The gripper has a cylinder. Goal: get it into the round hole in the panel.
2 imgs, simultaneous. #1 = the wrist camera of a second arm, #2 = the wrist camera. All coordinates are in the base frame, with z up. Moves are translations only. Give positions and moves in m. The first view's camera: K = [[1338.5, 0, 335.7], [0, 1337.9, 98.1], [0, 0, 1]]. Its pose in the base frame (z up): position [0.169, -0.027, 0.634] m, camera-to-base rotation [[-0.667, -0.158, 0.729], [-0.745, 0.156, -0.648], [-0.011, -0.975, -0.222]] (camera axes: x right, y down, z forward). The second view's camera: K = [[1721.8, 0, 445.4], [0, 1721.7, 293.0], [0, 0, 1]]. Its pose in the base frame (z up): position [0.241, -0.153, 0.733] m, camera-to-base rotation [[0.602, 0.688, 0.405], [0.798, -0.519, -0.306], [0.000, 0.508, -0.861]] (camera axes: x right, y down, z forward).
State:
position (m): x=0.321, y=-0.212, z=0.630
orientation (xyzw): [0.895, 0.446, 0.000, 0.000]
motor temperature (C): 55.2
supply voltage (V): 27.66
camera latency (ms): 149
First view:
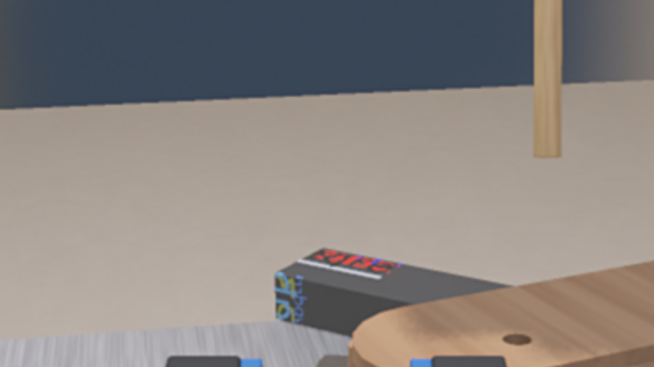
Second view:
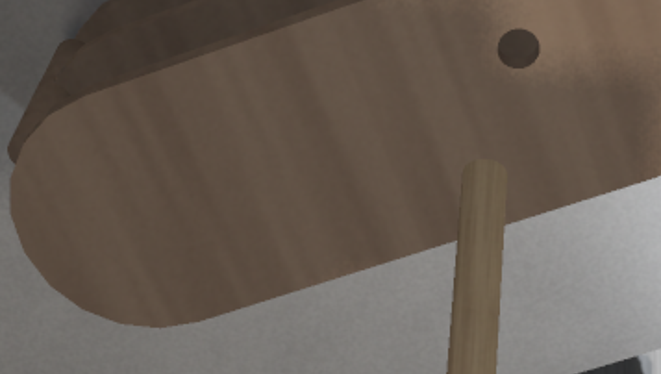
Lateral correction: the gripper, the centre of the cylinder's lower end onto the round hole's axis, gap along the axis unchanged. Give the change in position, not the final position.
x=0.002, y=0.004, z=0.000
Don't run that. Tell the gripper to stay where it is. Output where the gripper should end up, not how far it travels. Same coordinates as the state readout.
x=0.321, y=-0.212, z=0.630
